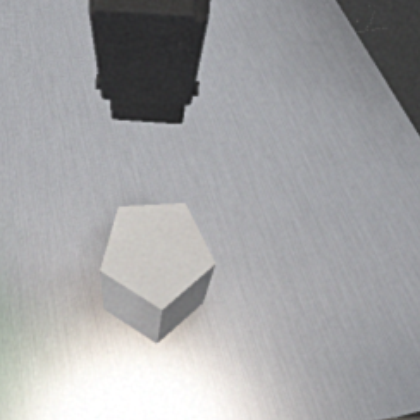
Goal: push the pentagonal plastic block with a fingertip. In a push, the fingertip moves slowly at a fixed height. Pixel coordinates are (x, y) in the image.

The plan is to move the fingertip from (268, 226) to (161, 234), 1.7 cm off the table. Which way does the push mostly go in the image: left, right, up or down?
left

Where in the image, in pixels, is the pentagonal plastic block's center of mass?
(154, 271)

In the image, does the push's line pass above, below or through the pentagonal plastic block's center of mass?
Above it

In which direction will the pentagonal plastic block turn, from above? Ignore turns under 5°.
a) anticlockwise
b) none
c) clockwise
a
